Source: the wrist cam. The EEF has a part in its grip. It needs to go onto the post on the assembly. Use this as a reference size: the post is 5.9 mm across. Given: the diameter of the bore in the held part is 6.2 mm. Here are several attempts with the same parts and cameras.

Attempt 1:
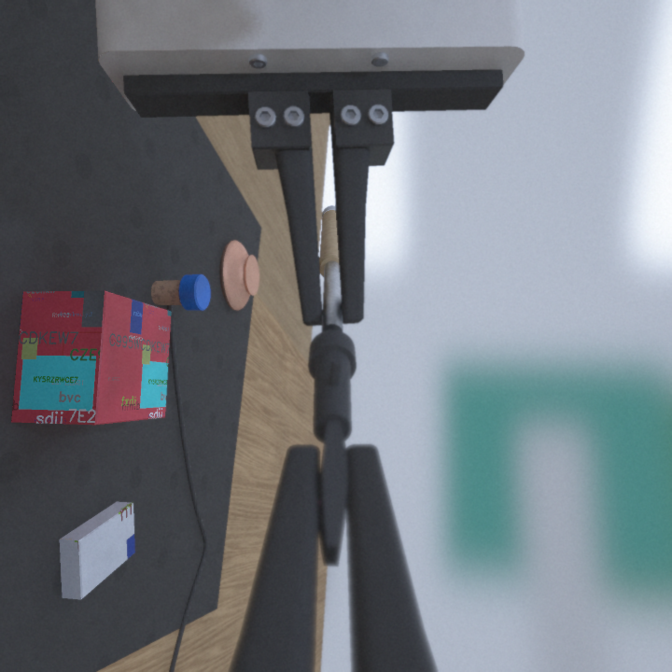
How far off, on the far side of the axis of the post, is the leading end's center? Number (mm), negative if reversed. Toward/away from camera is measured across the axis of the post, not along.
0.0
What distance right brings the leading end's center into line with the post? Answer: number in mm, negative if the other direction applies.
0.0

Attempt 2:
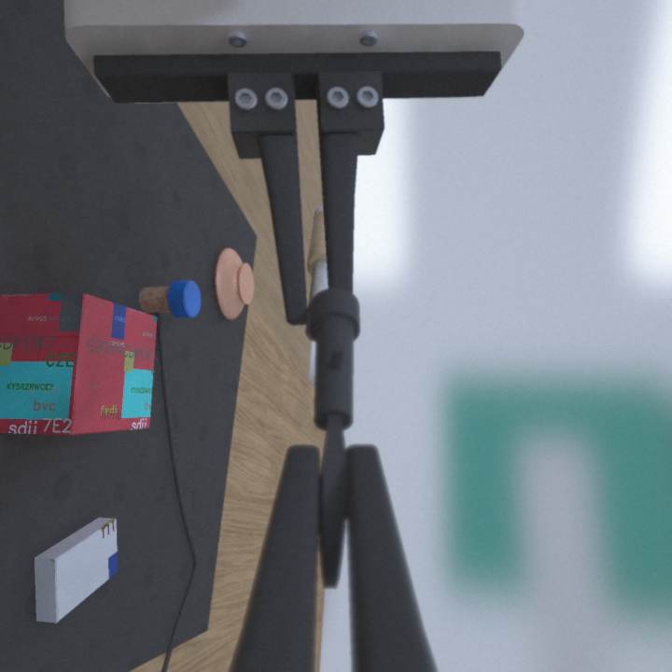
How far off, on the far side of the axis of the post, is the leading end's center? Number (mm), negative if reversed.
-7.9
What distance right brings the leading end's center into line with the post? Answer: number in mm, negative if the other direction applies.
-4.3

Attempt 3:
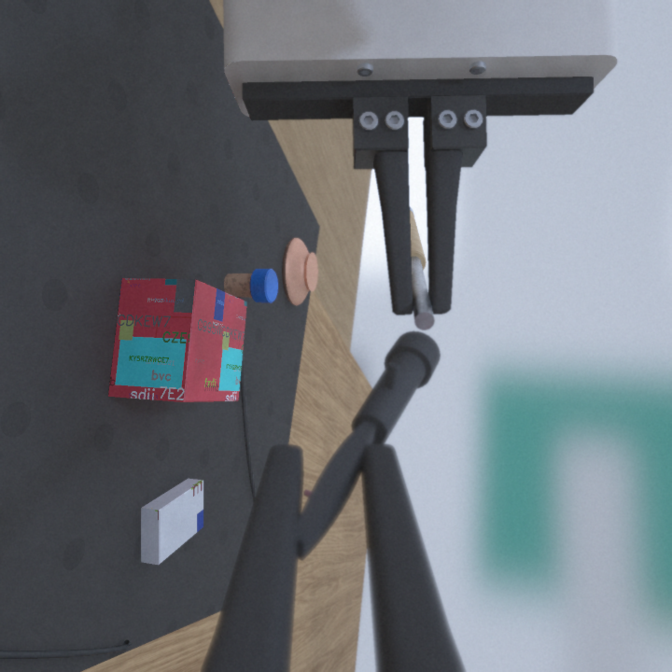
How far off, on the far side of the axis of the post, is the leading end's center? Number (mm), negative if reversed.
-3.6
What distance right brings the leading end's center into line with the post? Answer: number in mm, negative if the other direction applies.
3.2

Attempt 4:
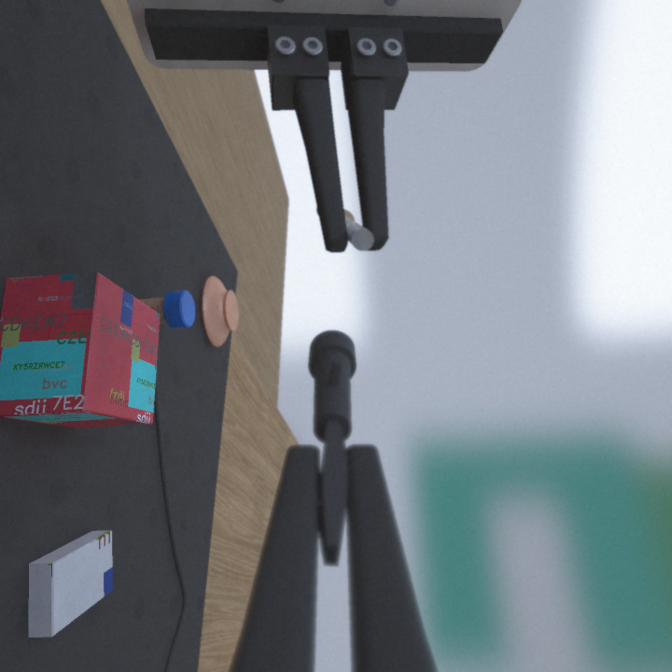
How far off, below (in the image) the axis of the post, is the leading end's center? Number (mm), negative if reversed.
26.4
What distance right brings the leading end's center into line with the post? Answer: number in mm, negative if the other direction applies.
9.4

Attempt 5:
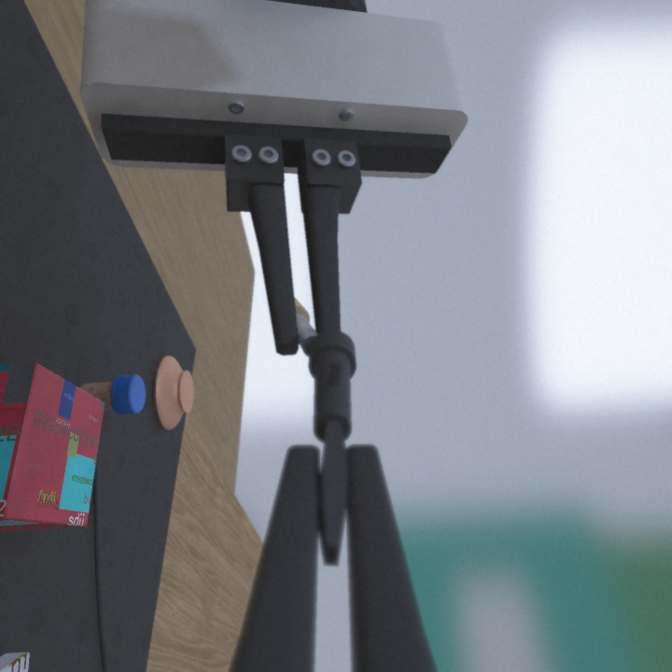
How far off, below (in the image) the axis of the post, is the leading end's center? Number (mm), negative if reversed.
0.5
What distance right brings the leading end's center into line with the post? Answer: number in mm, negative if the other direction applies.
-4.7

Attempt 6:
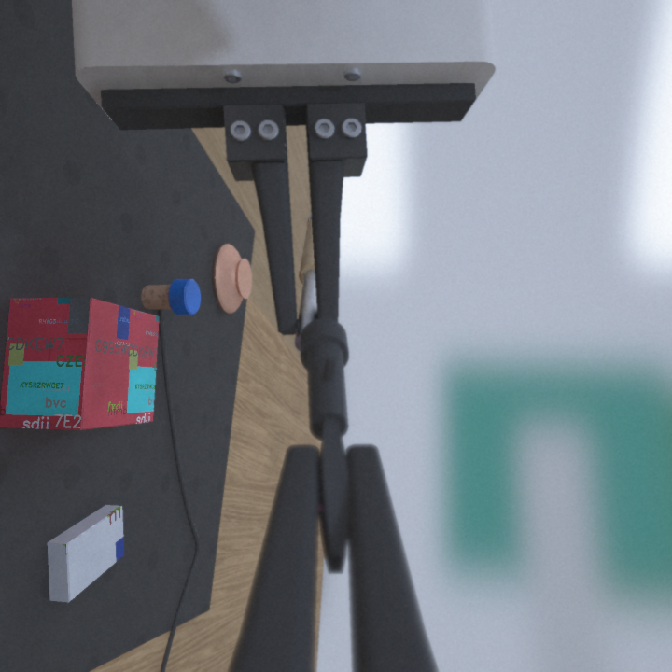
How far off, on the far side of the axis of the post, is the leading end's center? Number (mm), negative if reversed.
-7.8
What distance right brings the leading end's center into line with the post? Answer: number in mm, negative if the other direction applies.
-4.8

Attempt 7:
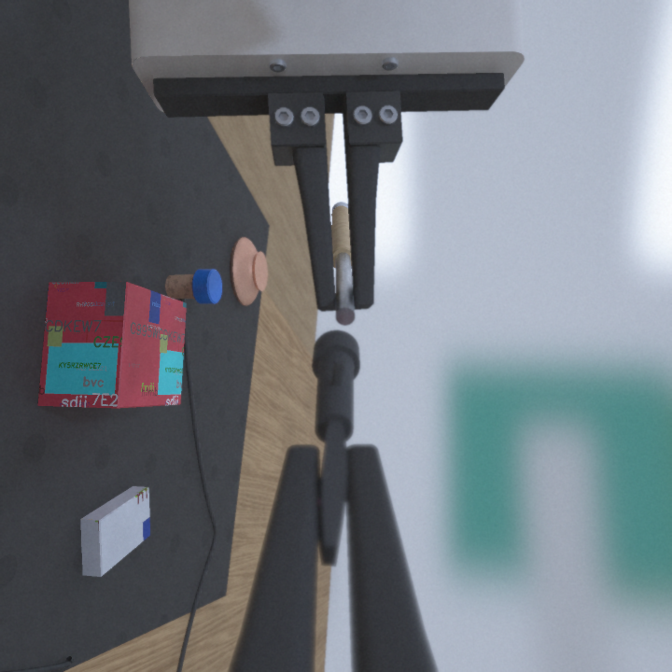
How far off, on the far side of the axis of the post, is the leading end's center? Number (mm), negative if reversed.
-0.6
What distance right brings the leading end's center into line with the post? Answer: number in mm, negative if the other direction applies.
2.6

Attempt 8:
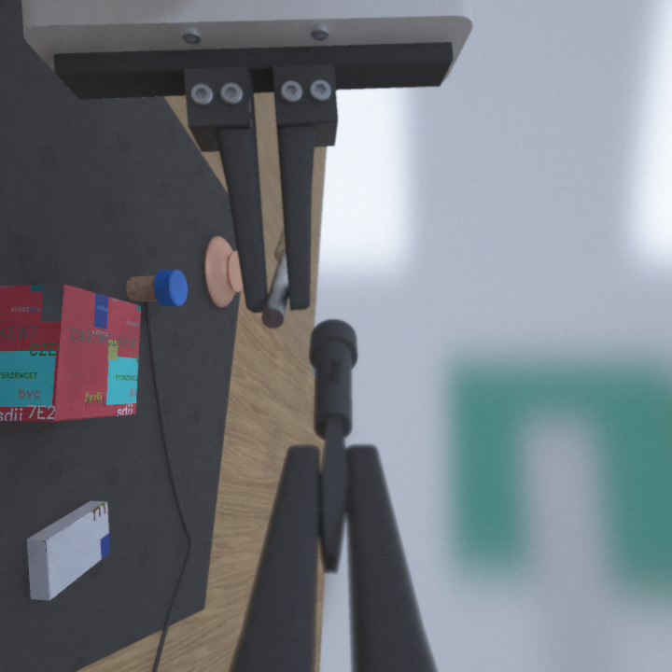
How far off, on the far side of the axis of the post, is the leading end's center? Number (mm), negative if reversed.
0.4
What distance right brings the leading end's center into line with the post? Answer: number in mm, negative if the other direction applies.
-16.2
